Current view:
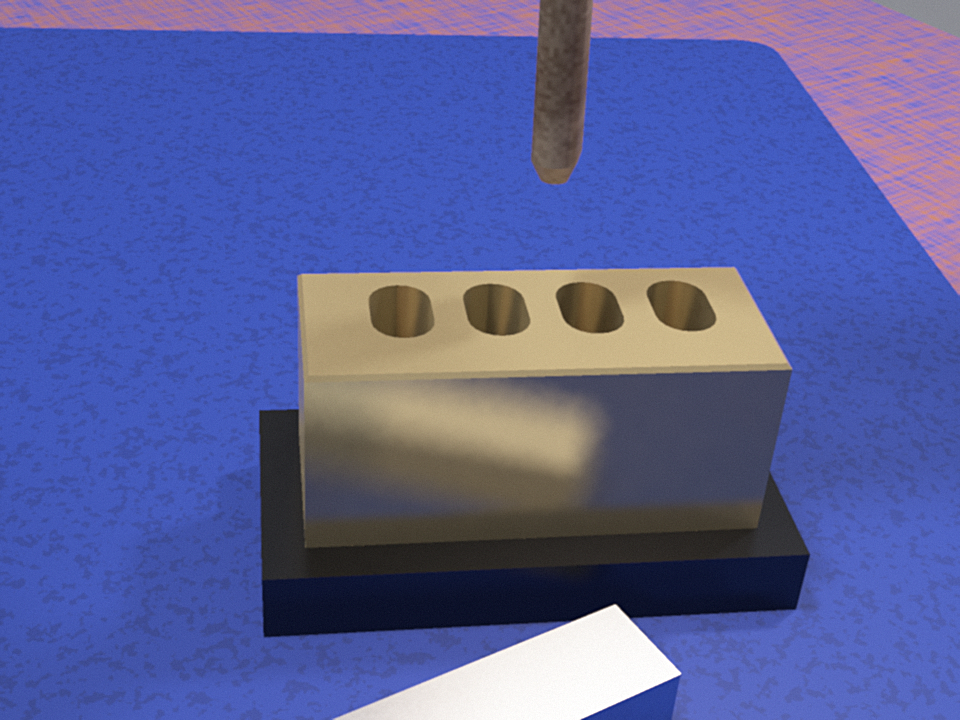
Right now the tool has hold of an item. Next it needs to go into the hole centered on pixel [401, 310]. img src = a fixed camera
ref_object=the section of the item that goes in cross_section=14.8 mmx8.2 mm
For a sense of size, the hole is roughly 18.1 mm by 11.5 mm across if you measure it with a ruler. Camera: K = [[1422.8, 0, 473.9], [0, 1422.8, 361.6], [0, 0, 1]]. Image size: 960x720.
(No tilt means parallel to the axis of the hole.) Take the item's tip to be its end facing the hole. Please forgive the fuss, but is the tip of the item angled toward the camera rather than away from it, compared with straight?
Yes
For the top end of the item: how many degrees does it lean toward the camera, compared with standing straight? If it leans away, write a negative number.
-5.6°
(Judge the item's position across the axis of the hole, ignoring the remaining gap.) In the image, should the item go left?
Yes
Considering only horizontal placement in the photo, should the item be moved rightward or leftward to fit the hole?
It should be moved leftward.
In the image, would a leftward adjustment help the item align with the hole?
Yes
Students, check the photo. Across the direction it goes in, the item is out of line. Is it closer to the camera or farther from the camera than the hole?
Farther
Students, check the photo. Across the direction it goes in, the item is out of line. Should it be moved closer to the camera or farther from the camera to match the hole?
Closer
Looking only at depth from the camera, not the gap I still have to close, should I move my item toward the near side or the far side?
Toward the near side.
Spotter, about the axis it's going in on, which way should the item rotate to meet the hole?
Counterclockwise
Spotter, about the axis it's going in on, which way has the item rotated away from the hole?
Clockwise
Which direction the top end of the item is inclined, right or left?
It is inclined to the left.
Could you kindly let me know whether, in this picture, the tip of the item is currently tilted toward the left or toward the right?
The tip is tilted toward the right.
